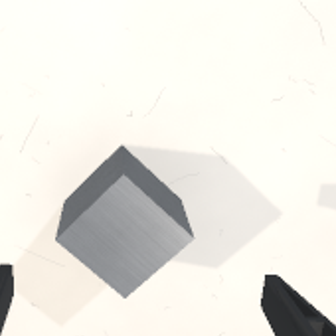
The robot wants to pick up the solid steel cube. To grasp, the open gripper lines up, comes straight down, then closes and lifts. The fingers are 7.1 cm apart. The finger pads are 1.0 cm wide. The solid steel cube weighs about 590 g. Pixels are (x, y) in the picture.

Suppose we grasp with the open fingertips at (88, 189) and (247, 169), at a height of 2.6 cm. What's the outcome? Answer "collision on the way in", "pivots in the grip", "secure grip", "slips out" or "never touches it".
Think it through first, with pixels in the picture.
Way in: a finger hits the solid steel cube at (86, 215).
Answer: collision on the way in
